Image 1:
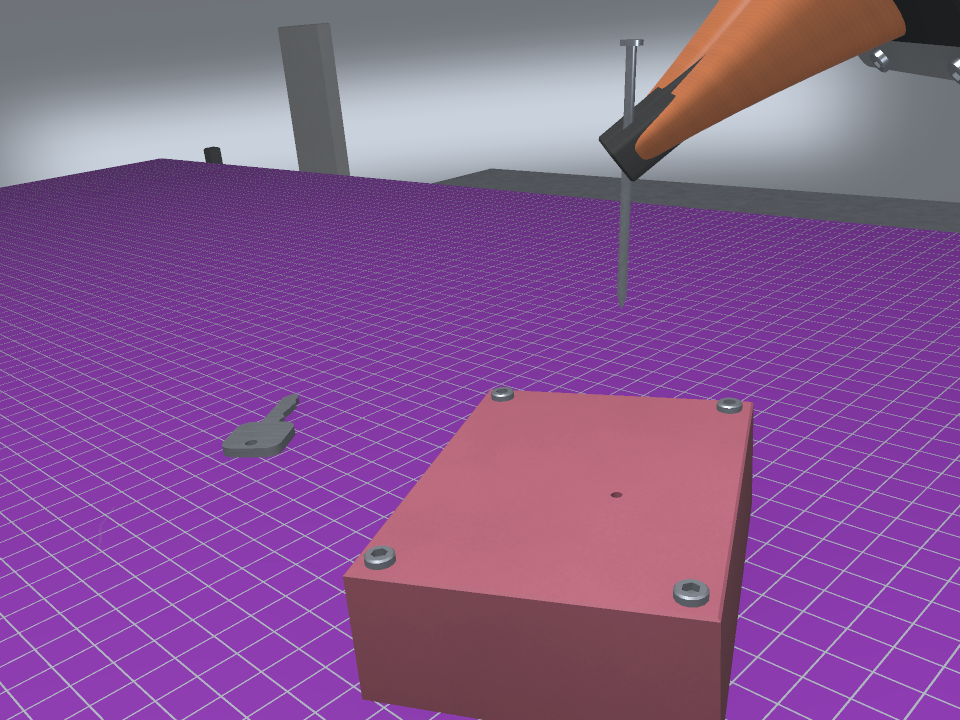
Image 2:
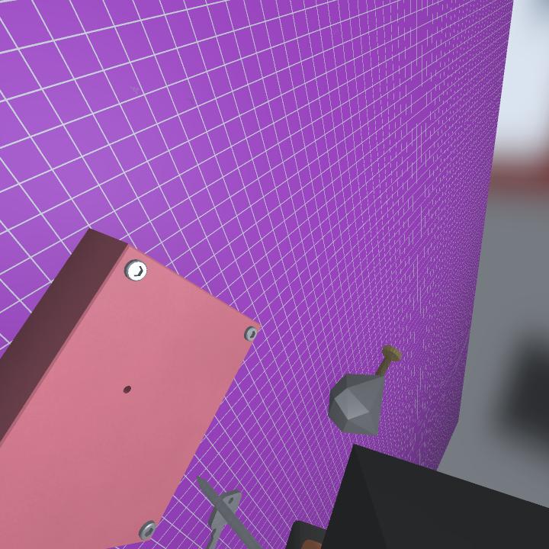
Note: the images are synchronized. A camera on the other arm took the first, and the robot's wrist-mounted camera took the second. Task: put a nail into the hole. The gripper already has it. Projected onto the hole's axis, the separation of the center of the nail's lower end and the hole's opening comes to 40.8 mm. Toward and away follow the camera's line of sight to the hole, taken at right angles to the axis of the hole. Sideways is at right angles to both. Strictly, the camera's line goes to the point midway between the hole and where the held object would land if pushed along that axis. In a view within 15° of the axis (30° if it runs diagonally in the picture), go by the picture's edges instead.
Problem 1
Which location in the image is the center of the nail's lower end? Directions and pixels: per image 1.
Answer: [621, 308]
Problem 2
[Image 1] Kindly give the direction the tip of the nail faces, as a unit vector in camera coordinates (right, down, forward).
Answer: [0.02, 0.94, 0.35]
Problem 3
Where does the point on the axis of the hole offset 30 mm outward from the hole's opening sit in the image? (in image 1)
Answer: [611, 362]
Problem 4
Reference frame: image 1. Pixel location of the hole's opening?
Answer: [616, 494]
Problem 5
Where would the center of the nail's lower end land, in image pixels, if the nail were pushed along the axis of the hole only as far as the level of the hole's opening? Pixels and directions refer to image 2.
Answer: [118, 392]
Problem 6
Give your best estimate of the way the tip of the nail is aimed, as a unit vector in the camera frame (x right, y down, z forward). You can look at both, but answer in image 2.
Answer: [-0.69, -0.23, 0.69]
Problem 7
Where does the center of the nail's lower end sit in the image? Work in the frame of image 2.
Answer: [196, 476]
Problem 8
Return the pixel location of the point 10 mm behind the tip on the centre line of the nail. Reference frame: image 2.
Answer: [221, 507]
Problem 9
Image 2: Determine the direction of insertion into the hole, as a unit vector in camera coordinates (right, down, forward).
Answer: [-0.73, -0.24, 0.64]
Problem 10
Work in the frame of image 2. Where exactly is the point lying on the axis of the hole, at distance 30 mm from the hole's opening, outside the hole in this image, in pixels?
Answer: [180, 443]
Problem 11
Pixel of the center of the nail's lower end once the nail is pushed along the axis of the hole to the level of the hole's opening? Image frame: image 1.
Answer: [627, 492]
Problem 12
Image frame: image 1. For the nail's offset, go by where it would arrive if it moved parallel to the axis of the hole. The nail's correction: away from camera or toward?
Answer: Toward the camera.
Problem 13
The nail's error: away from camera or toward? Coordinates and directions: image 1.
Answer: Away from the camera.
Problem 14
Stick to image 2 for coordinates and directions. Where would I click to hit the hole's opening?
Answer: [127, 389]
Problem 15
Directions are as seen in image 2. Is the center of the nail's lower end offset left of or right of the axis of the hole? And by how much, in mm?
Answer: 2.2 mm left
